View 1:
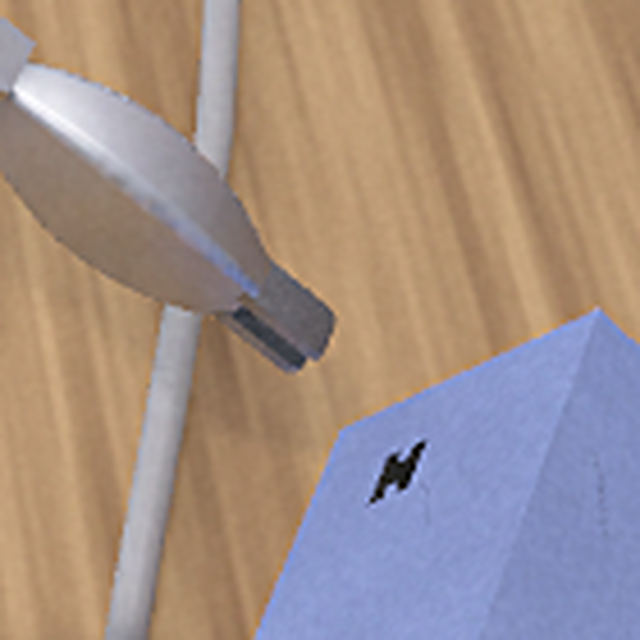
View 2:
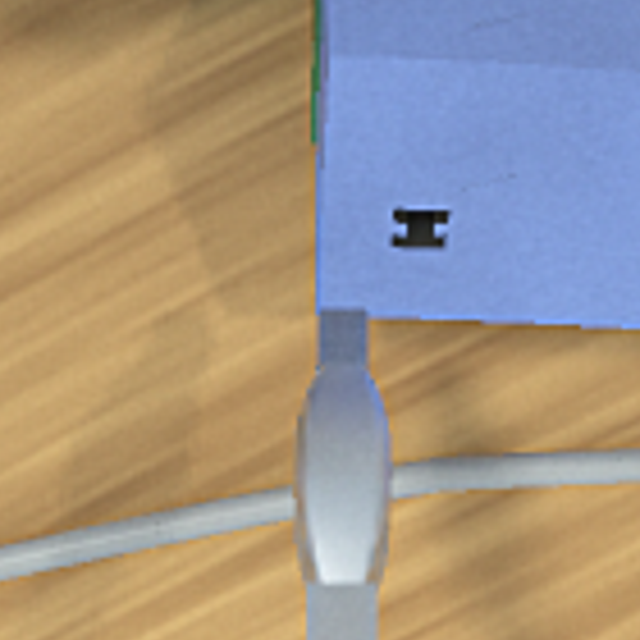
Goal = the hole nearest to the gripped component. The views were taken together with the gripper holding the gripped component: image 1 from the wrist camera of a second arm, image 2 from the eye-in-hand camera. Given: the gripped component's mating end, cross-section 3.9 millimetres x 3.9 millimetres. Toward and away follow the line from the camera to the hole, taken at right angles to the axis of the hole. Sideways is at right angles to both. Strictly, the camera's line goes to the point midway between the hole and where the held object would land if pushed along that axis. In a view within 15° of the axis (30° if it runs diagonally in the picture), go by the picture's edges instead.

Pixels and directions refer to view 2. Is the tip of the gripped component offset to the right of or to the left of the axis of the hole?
Left
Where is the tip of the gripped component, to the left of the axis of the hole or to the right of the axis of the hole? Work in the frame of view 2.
Left
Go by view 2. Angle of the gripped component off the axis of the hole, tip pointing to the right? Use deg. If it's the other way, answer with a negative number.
1
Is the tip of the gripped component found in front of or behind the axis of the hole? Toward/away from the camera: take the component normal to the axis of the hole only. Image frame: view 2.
Behind
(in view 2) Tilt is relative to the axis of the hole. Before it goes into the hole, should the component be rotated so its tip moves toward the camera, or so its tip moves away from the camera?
It should be rotated so its tip moves away from the camera.
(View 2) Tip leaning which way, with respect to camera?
Toward the camera.
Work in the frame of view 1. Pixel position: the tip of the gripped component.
(316,347)
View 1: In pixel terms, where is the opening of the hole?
(397,471)
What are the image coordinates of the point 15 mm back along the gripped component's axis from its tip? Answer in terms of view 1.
(141,205)
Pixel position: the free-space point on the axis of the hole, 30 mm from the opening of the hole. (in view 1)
(47,182)
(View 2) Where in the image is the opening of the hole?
(420,229)
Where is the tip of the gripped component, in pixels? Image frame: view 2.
(342,321)
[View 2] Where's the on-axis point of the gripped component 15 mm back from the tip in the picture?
(342,475)
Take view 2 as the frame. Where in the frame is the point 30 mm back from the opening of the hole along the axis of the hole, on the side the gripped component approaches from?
(434,528)
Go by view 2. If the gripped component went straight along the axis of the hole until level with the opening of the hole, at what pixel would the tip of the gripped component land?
(342,251)
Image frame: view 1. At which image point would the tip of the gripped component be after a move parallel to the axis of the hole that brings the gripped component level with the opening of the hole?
(399,417)
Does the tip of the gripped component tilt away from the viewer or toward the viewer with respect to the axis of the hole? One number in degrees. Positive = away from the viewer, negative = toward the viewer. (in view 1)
-2
